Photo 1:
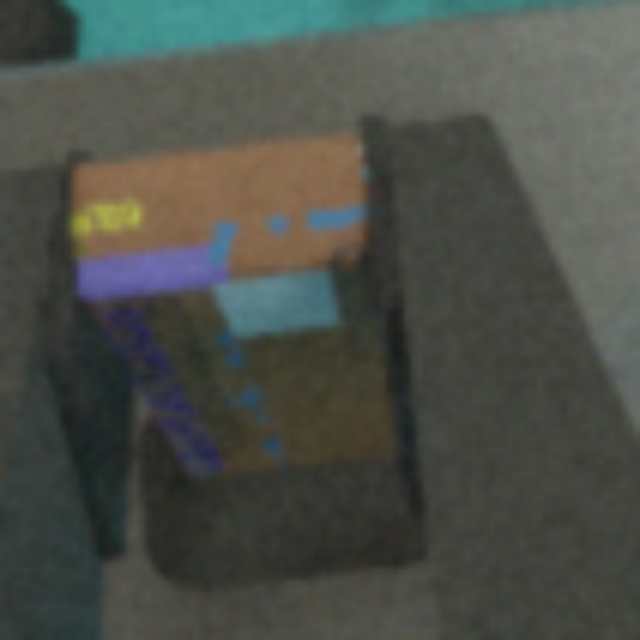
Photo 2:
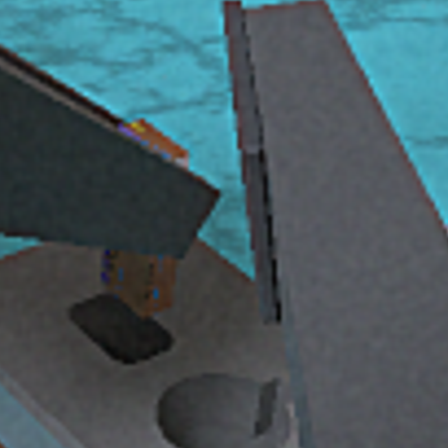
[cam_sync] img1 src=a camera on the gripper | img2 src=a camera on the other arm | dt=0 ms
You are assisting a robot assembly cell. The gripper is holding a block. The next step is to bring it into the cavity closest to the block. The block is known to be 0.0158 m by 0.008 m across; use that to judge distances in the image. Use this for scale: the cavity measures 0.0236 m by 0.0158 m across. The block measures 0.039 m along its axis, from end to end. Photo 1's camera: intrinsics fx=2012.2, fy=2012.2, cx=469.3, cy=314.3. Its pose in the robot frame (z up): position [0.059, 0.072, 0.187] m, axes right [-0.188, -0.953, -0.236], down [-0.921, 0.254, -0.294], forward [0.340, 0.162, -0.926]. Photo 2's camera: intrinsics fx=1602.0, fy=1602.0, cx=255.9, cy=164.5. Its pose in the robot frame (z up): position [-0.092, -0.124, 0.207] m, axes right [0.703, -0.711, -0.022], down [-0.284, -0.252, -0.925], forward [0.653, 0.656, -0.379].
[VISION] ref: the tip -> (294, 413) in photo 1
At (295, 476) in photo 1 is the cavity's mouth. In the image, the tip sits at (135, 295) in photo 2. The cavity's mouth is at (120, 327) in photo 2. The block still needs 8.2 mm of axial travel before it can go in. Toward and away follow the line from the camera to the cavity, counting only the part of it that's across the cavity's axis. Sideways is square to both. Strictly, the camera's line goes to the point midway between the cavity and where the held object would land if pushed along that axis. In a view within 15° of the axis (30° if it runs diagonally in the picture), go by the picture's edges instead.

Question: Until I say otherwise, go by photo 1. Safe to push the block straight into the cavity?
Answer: Yes. It's lined up and straight, so guide it straight in.
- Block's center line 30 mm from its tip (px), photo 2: (147, 176)
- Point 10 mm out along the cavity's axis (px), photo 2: (124, 289)
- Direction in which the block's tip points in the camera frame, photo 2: [-0.12, 0.84, 0.52]
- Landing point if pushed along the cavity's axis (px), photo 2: (132, 325)
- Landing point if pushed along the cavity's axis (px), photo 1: (305, 444)

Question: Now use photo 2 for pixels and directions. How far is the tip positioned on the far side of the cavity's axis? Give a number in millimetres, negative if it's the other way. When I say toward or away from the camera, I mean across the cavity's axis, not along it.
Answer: 1

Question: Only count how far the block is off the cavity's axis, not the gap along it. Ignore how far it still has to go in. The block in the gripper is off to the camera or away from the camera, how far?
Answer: Away from the camera, 1 mm.
